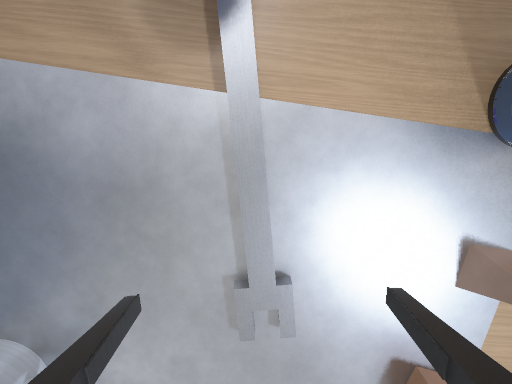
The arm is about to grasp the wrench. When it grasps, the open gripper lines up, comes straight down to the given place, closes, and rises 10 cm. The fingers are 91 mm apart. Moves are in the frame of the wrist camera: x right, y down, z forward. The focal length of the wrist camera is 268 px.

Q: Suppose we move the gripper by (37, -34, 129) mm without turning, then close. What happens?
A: A finger hits the wrench on the way in.
